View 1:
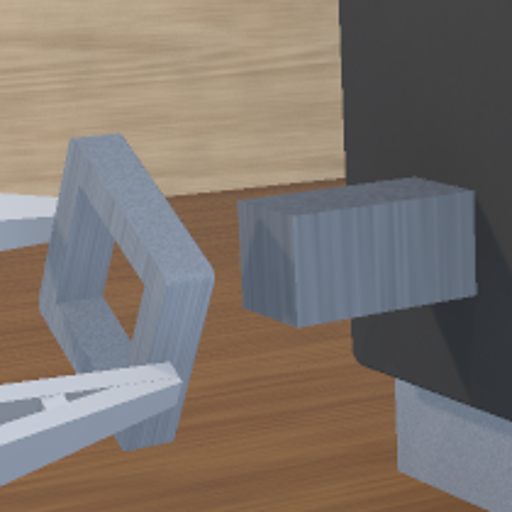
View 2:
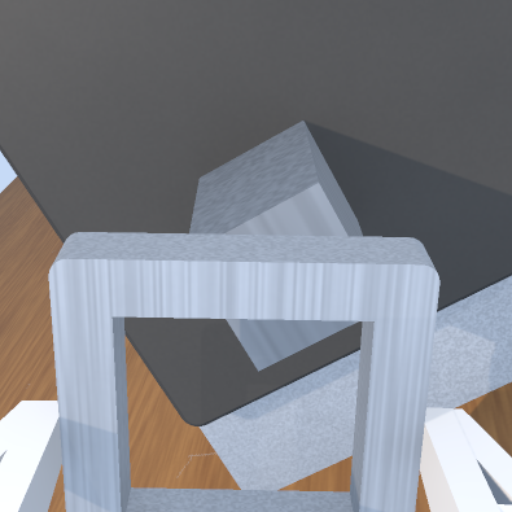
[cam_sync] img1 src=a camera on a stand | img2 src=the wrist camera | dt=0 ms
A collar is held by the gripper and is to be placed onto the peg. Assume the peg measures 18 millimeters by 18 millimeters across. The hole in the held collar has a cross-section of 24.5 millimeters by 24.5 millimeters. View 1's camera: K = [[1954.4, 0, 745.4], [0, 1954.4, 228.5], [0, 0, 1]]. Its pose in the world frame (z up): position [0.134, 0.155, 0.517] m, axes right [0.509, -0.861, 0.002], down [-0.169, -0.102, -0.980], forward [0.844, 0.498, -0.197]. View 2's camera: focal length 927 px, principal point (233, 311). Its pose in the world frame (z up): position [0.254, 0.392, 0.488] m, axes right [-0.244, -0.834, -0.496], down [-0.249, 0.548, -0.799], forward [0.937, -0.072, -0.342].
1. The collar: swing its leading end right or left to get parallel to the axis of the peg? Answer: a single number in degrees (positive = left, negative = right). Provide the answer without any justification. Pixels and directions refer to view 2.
0
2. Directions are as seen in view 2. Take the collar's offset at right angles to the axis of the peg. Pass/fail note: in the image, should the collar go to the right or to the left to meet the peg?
To the right
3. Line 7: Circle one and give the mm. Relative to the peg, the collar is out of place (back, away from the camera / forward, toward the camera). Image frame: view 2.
Back, away from the camera, 5.9 mm
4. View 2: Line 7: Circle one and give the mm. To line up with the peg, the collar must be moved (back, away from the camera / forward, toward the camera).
Forward, toward the camera, 5.9 mm
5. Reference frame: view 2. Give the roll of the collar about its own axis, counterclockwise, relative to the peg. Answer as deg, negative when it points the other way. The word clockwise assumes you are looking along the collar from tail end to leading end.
-30
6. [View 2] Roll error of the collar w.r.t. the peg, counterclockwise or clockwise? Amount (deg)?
clockwise, 30 degrees
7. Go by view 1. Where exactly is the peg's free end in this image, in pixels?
(267, 263)
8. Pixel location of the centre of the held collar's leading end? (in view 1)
(146, 287)
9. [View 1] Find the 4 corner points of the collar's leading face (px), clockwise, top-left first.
(119, 128), (218, 273), (173, 446), (83, 299)
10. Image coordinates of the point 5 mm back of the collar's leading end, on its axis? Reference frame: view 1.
(116, 292)
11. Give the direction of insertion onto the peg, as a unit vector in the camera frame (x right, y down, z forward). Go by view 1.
[0.74, -0.13, 0.66]
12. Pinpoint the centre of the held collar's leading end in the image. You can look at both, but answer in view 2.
(241, 393)
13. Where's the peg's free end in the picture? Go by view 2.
(287, 281)
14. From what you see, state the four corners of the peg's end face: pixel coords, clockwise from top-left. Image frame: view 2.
(185, 254), (318, 182), (387, 307), (258, 371)
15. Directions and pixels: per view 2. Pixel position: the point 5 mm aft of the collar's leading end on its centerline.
(241, 417)
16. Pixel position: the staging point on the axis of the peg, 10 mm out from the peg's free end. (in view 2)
(290, 314)
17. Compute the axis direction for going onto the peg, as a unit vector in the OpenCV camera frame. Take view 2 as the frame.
[0.02, -0.40, 0.92]
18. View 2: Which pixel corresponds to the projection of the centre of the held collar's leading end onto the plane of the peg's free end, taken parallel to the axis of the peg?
(243, 326)
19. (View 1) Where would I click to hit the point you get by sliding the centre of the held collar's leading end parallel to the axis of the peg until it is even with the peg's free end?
(244, 271)
